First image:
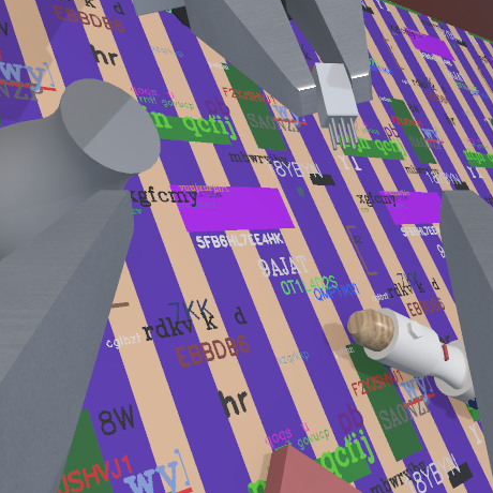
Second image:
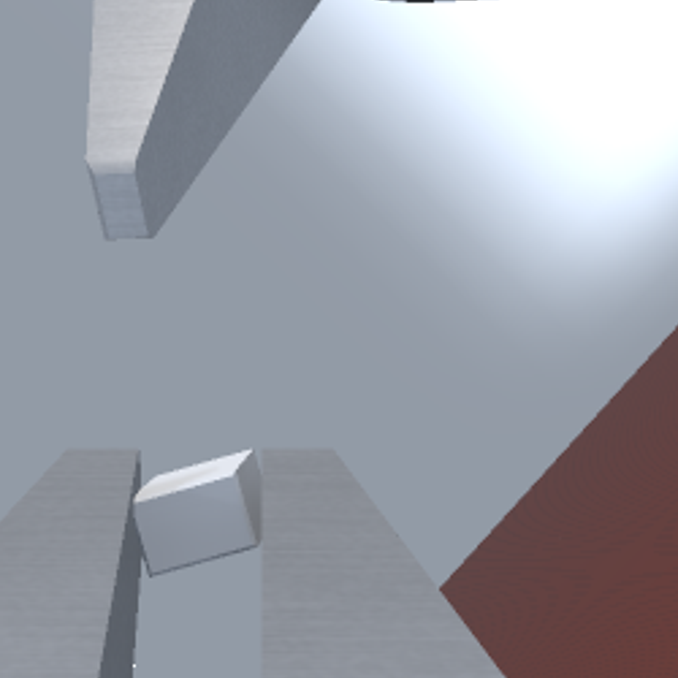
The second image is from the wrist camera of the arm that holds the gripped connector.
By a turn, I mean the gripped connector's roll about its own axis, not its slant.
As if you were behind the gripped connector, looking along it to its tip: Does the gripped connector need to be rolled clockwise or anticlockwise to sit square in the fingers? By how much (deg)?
16° clockwise
